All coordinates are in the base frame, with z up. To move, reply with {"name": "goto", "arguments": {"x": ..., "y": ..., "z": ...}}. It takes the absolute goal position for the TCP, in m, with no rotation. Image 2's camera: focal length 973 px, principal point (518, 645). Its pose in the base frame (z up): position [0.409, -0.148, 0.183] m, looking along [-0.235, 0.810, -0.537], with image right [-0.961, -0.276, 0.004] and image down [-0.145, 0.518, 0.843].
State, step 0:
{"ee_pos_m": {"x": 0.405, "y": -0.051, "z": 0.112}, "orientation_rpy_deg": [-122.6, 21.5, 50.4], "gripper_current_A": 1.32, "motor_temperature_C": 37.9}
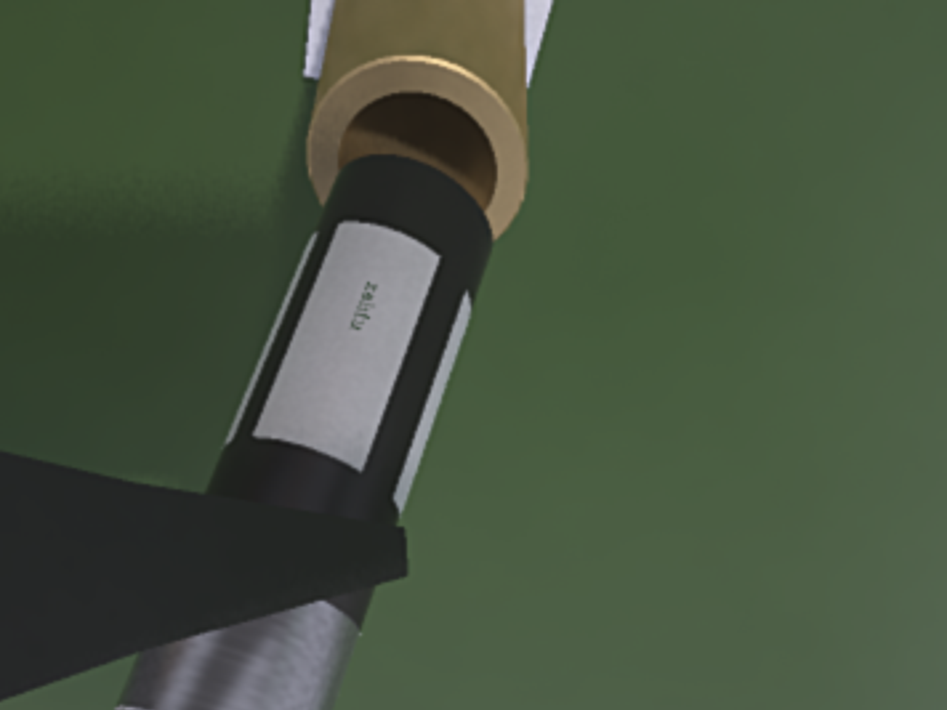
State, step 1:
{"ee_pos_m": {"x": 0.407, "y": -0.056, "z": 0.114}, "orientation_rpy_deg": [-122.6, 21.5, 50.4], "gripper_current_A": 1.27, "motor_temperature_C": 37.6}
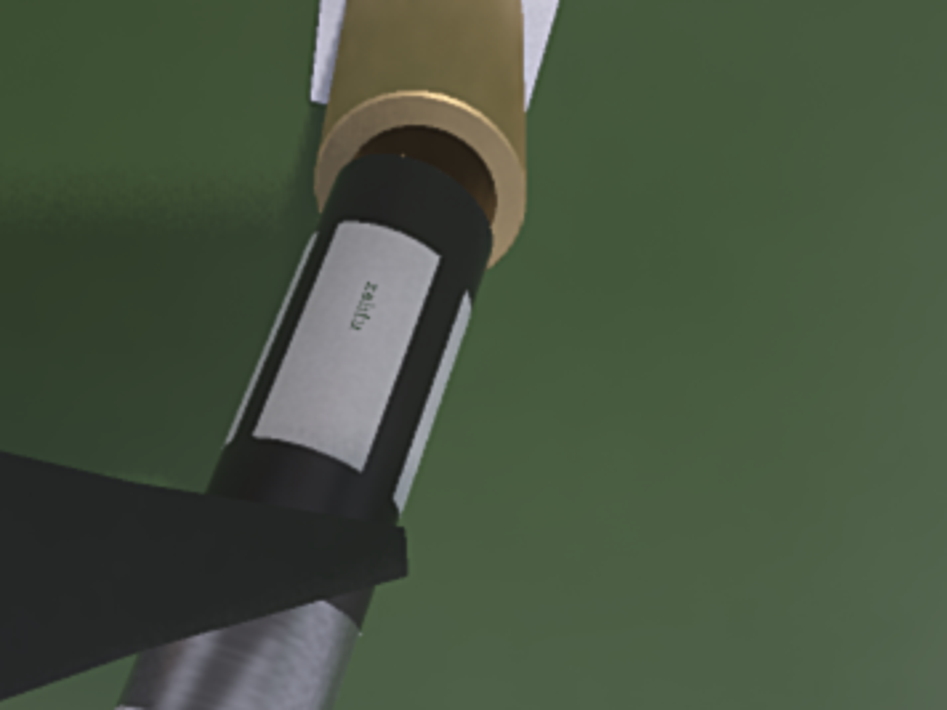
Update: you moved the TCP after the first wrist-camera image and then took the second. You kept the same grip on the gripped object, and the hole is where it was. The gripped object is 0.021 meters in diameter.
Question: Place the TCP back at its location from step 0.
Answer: {"name": "goto", "arguments": {"x": 0.405, "y": -0.051, "z": 0.112}}
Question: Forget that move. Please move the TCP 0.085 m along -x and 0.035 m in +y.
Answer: {"name": "goto", "arguments": {"x": 0.322, "y": -0.021, "z": 0.114}}
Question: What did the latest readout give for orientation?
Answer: [-122.6, 21.5, 50.4]
